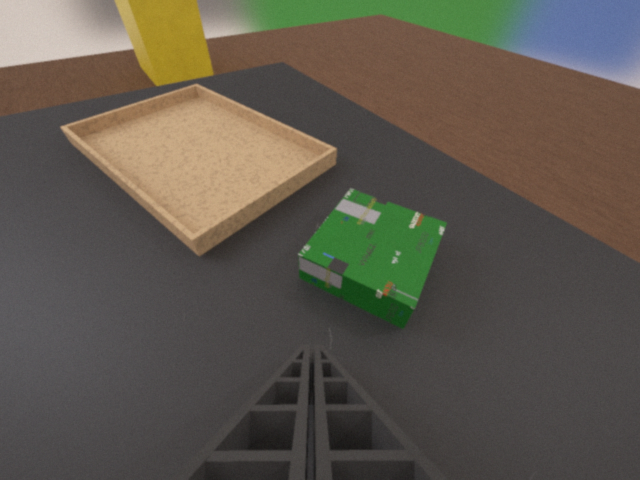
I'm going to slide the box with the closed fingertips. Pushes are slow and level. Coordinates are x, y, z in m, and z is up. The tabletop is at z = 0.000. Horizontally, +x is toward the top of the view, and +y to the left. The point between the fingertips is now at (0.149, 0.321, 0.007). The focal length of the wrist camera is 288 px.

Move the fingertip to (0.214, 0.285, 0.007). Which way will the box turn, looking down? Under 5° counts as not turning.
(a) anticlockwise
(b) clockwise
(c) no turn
c

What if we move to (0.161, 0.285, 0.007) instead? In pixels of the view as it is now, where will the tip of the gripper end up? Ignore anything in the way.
(381, 338)

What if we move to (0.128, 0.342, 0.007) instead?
(262, 411)

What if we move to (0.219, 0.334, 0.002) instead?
(293, 256)
